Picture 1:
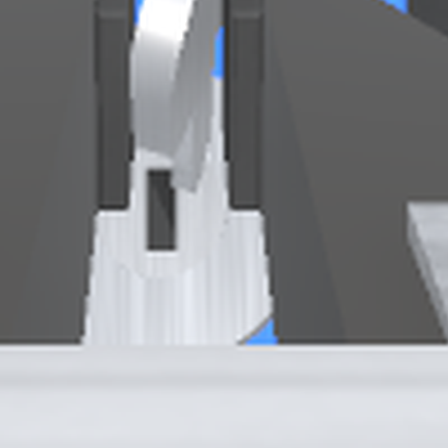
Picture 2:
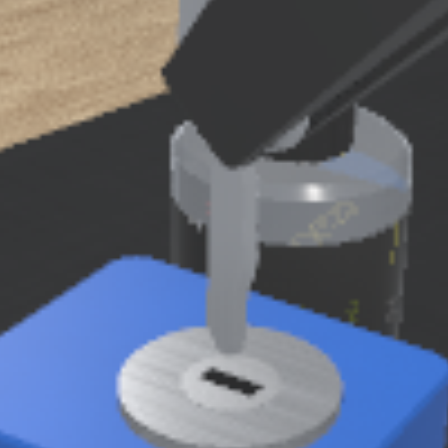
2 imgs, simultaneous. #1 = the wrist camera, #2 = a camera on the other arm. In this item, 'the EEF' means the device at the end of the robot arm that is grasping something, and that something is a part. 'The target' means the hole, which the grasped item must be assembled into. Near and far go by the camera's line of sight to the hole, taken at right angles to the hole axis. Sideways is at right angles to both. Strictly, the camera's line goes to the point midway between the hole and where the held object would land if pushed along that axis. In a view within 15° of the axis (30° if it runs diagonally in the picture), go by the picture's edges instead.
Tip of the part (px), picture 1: (188, 179)
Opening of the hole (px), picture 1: (161, 209)
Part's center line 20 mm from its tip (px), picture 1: (189, 105)
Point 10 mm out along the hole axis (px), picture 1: (148, 180)
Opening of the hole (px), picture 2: (231, 382)
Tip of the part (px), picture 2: (230, 351)
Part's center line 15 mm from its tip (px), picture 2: (234, 252)
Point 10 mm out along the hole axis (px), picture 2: (231, 321)
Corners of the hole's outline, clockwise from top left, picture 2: (198, 378), (211, 367), (263, 386), (251, 397)
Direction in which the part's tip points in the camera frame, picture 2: [-0.11, 0.89, 0.45]
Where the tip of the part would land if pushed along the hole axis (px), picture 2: (230, 367)
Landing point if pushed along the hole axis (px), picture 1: (190, 187)
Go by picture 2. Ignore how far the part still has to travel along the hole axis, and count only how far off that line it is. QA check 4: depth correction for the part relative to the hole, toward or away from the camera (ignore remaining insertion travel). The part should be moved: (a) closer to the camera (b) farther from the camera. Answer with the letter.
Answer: a
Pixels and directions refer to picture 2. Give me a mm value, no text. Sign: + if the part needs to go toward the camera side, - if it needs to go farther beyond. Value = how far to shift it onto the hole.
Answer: 3.9
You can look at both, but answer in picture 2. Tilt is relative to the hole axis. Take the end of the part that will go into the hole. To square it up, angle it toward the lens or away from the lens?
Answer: Away from the lens
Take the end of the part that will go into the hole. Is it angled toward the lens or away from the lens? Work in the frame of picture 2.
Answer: Toward the lens
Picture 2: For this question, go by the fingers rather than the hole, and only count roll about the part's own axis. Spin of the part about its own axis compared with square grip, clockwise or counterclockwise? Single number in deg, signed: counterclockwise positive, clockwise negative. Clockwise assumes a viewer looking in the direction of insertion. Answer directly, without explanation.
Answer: -17.2
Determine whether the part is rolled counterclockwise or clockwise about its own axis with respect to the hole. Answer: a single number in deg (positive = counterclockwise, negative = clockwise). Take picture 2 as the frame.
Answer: -17.2
